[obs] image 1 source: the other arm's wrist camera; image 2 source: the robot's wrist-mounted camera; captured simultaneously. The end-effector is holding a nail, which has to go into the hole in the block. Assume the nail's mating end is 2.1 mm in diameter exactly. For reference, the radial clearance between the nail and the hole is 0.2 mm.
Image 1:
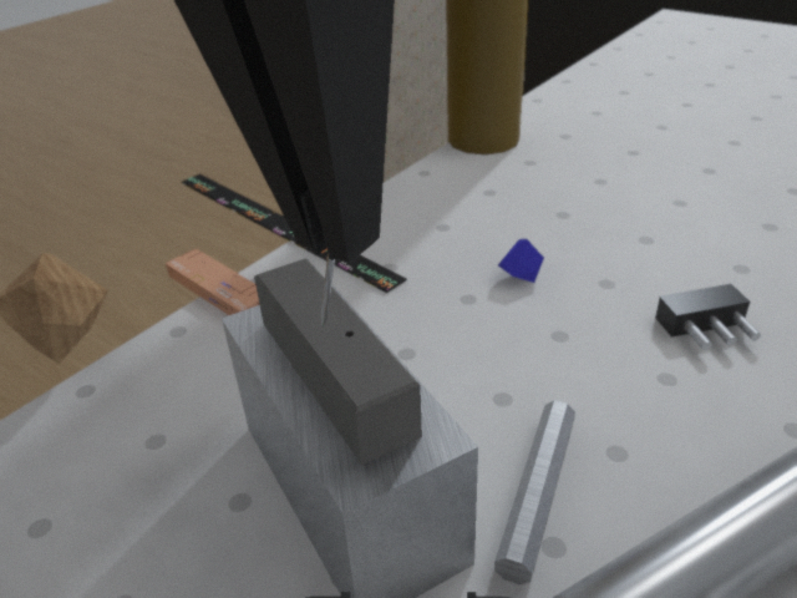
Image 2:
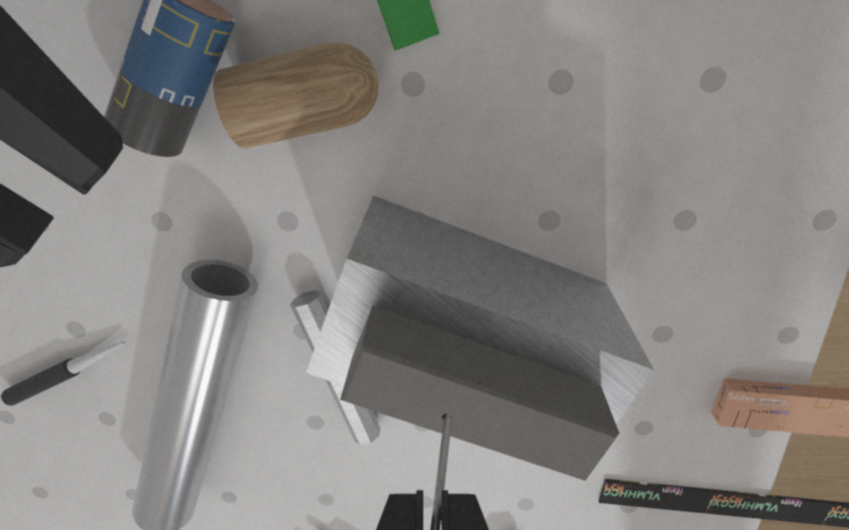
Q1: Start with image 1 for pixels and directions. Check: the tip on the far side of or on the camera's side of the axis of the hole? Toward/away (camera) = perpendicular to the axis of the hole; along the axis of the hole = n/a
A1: camera's side
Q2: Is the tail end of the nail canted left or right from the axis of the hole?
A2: right
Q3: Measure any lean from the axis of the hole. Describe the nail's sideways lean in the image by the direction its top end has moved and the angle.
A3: Right, 12.3°
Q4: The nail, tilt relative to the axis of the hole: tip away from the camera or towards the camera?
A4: towards
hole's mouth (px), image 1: (349, 333)
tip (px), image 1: (322, 326)
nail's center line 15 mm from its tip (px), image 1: (328, 280)
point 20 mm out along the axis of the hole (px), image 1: (343, 279)
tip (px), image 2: (448, 411)
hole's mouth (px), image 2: (446, 417)
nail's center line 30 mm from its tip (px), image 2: (435, 526)
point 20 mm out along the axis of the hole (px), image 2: (445, 473)
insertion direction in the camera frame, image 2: [0.05, -0.43, 0.90]
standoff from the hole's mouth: 9 mm
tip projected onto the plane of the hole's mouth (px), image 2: (449, 389)
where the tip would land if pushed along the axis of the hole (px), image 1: (326, 350)
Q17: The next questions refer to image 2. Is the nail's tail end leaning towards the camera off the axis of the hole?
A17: no
